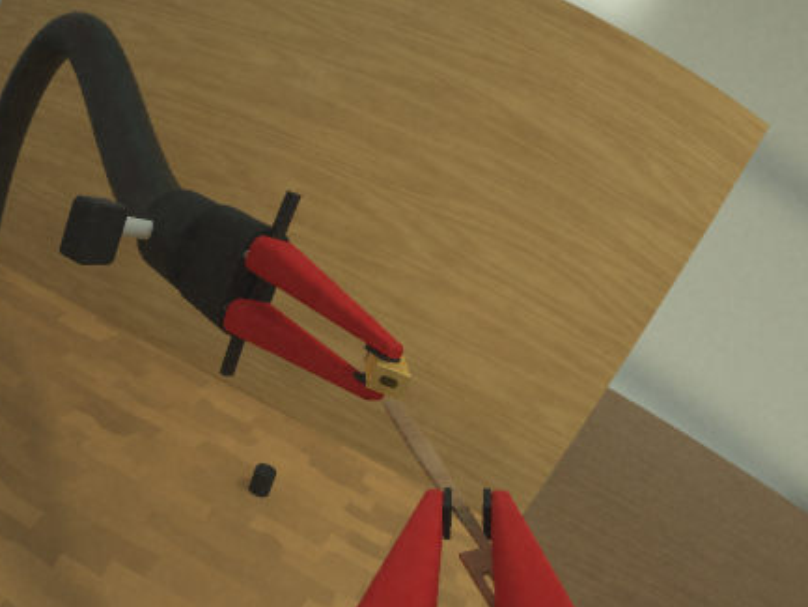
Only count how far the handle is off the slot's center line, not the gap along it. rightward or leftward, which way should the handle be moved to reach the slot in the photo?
rightward

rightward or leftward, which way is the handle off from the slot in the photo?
leftward

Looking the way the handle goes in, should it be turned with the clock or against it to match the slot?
With it

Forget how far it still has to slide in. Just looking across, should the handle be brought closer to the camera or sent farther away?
closer

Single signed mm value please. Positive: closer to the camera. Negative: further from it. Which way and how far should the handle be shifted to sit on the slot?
6.2

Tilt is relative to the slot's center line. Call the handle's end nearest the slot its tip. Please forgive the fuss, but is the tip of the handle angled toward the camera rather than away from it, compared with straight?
Yes

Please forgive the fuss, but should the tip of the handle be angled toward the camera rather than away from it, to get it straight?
No

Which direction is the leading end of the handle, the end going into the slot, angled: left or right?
left

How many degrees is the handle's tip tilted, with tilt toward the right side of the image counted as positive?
-11°
